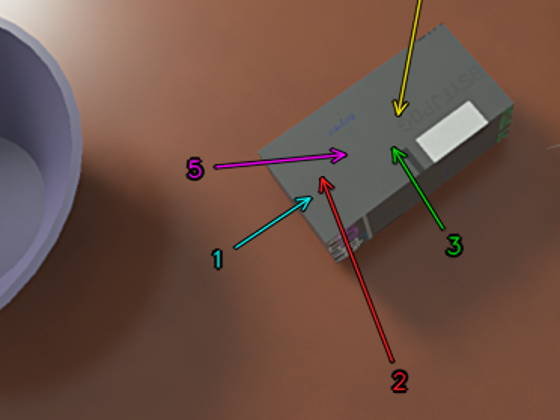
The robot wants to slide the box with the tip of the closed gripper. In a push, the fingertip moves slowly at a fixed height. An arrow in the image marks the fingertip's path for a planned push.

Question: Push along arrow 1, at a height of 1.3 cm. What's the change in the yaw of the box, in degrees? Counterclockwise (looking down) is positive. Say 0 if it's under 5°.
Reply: 0
